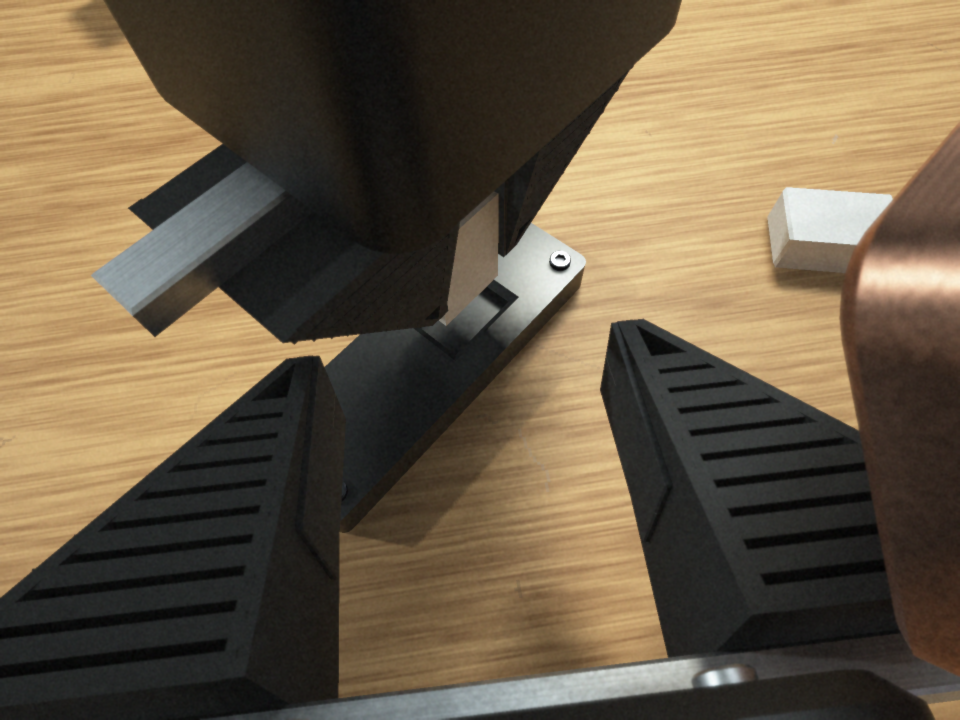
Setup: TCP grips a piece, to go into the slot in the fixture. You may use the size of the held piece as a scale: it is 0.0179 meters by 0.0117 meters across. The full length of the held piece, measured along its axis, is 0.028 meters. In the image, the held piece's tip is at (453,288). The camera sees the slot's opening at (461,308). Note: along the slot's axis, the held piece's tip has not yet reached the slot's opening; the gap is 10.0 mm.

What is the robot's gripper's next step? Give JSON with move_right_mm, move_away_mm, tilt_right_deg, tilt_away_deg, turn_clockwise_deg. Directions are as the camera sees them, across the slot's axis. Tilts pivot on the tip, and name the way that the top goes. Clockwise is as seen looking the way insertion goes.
{"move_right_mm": 1.3, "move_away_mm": 0.6, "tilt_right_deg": 0, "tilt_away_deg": 0, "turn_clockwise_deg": 0}

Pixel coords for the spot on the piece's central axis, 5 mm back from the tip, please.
(452,275)

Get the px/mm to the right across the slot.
4.0

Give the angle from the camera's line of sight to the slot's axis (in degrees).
32

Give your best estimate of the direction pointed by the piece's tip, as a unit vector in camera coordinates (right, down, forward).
[0.03, 0.46, 0.89]

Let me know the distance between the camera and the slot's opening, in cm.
14.7 cm

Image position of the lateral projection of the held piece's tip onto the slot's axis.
(459,285)

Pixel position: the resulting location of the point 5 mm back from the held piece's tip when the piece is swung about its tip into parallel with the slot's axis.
(452,275)

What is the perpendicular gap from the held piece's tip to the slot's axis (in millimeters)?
1.4
